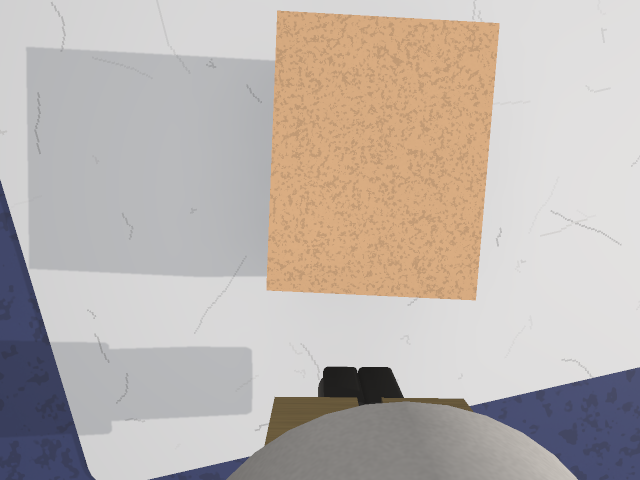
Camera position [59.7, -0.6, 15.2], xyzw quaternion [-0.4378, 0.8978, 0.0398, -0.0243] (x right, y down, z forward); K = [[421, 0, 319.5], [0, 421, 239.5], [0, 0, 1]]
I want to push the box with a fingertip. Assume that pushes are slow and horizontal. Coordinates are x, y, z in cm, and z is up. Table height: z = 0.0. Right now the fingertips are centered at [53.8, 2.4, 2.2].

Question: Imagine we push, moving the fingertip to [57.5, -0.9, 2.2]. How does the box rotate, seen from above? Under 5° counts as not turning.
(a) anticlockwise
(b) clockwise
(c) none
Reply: c
